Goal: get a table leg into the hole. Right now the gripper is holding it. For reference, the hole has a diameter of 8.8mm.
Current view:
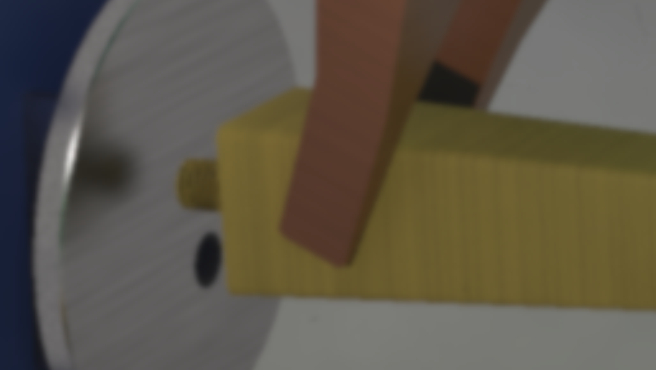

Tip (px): (187, 183)
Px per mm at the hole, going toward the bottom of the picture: 6.6

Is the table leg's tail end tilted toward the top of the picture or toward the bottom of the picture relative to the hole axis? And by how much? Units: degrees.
2° up
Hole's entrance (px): (208, 260)
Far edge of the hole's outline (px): (221, 261)
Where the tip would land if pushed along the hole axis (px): (156, 179)
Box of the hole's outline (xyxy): [194, 231, 222, 288]
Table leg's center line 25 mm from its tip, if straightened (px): (337, 203)
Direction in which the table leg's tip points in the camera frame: [-0.87, -0.11, 0.49]
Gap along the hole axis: 5 mm
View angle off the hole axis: 62°

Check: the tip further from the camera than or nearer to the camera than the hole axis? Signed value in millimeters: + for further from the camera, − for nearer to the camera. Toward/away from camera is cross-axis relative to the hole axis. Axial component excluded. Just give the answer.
-20

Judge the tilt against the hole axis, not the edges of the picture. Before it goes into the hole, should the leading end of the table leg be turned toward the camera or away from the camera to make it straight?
toward

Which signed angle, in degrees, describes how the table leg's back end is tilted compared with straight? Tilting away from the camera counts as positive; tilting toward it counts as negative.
-2°
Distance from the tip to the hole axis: 23 mm
